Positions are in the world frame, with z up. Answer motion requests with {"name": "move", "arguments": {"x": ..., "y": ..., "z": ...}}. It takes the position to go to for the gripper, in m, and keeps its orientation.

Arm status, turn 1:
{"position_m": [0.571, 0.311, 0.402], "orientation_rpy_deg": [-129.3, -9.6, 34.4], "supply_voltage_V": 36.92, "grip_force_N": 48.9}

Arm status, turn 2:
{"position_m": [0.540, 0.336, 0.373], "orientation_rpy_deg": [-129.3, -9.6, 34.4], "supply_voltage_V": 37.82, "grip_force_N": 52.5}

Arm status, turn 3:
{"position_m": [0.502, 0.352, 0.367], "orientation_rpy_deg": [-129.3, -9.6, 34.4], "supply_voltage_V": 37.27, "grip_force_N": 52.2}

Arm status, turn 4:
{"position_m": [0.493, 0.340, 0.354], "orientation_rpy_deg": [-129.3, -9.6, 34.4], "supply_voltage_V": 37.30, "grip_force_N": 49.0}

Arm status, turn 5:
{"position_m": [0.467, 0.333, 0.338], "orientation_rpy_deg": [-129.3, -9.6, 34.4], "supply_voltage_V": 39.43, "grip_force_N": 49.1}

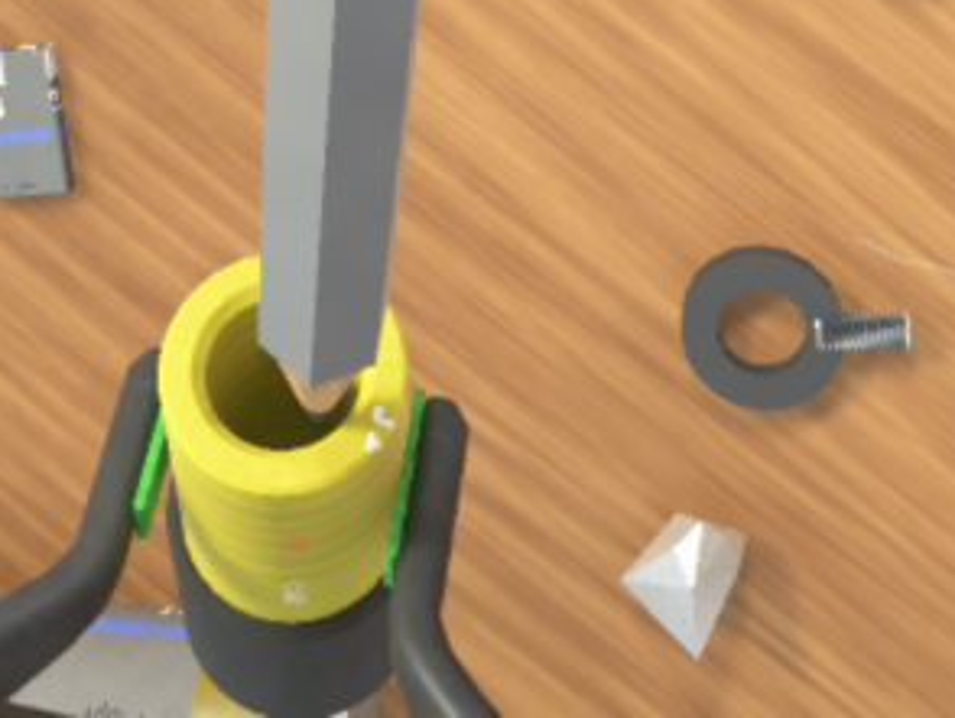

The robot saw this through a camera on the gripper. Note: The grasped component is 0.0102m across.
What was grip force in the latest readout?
49.1 N
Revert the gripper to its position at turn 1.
{"name": "move", "arguments": {"x": 0.571, "y": 0.311, "z": 0.402}}
